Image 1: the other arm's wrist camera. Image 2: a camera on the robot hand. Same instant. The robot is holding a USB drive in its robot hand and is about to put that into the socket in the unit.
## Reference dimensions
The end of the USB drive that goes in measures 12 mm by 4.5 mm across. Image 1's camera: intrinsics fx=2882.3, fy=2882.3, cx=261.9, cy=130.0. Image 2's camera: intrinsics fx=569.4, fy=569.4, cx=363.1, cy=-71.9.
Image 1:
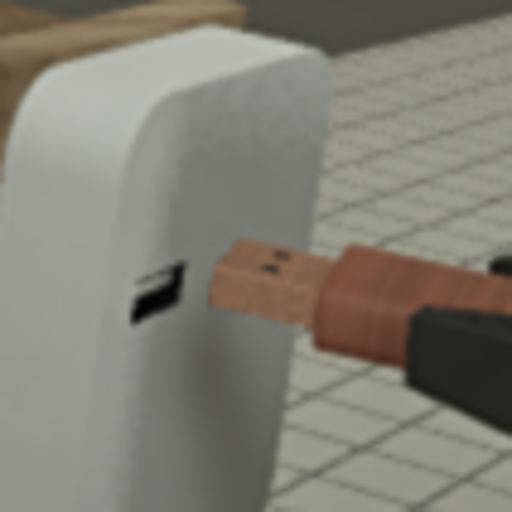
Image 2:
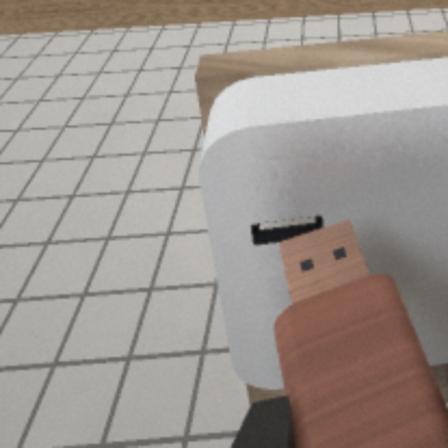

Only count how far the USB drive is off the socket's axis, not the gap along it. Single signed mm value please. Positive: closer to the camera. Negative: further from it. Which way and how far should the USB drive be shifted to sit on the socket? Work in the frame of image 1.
4
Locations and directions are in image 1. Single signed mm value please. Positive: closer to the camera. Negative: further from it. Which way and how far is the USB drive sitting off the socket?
-4
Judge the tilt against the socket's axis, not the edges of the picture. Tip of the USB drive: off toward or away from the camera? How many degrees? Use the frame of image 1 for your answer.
Toward, 11.5°
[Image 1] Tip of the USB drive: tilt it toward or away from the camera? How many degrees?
Away, 11.5°
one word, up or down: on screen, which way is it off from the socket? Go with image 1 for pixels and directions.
up
